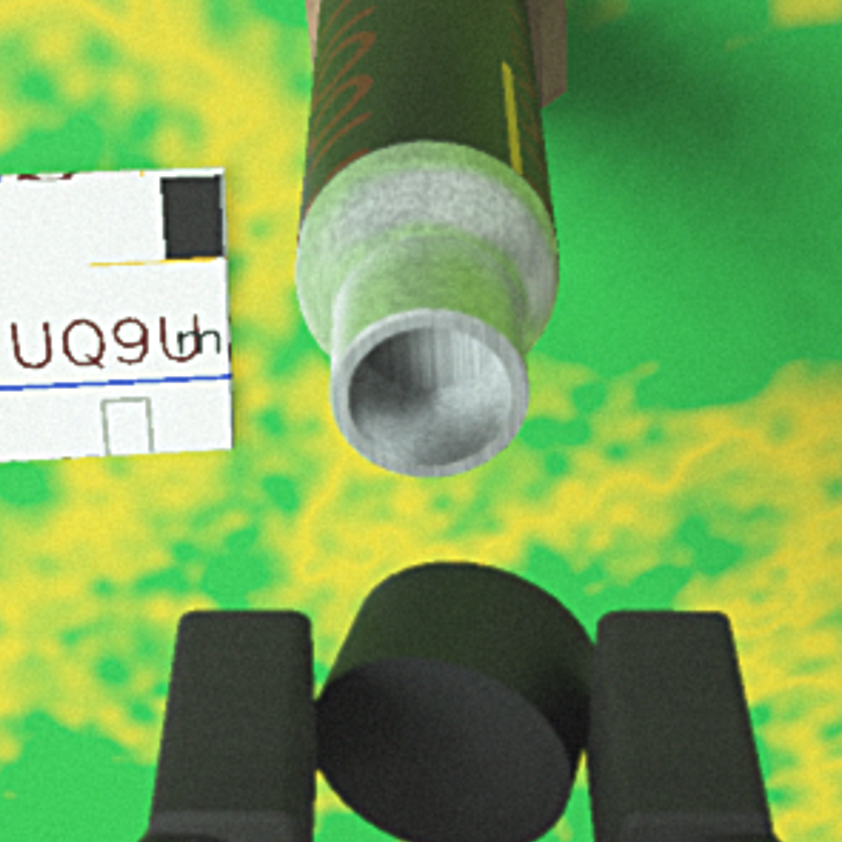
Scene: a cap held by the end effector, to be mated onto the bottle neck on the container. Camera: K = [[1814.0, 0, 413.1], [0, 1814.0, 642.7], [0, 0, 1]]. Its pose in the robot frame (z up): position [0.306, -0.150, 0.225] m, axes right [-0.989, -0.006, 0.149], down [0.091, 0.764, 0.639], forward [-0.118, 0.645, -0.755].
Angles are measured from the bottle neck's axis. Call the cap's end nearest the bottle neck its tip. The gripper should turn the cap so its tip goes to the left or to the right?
So the tip goes to the left.
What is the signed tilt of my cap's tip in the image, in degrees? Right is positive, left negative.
16°
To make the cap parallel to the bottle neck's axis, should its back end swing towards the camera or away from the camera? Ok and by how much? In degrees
0°
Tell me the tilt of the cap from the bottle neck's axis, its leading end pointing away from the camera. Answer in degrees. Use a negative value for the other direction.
0
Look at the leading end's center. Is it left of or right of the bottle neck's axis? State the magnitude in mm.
Right, 3.3 mm
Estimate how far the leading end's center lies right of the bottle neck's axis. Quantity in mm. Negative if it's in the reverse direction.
3.3
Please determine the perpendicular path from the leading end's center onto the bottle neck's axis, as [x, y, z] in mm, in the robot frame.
[3.8, -10.2, -0.4]
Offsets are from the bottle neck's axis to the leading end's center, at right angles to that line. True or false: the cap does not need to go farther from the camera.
True
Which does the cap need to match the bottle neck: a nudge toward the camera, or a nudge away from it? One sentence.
It needs a nudge toward the camera.
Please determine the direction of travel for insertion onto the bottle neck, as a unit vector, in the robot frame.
[-0.15, -0.01, -0.99]
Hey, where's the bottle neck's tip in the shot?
[429, 398]
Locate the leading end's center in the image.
[476, 660]
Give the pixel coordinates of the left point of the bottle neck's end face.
[329, 402]
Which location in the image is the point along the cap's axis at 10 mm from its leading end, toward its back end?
[444, 743]
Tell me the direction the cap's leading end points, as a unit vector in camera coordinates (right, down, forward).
[0.27, -0.64, 0.72]
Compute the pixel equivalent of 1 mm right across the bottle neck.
11.4
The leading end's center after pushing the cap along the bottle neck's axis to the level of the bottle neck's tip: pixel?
[469, 493]
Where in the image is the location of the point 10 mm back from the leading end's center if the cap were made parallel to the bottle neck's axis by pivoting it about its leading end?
[480, 745]
